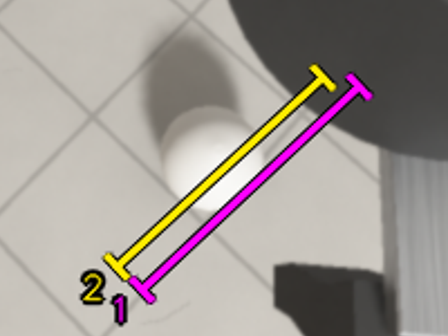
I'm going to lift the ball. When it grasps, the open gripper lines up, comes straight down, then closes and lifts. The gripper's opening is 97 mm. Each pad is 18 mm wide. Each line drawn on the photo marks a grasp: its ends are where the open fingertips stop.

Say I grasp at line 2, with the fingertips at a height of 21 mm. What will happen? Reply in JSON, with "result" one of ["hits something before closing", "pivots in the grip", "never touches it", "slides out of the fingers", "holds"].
{"result": "holds"}
